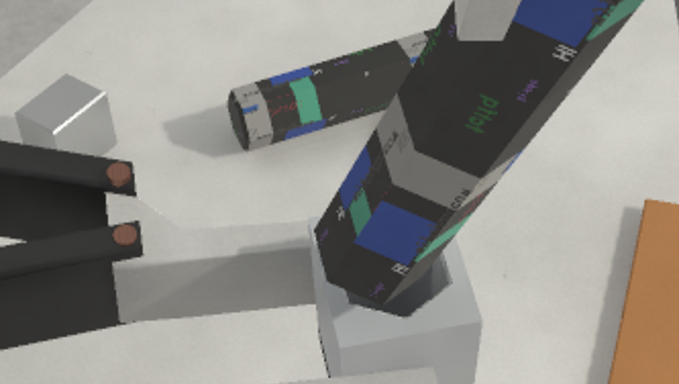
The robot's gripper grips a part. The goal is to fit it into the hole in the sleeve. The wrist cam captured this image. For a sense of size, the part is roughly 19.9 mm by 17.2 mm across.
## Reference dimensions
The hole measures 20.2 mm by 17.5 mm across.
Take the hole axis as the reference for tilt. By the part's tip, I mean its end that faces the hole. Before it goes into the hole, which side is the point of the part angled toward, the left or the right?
It's angled toward the left.
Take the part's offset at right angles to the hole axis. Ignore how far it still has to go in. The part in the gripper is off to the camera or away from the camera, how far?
To the camera, 2 mm.
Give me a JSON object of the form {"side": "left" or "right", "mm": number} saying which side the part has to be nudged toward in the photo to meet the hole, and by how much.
{"side": "right", "mm": 4}
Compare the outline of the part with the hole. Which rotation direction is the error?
Counterclockwise
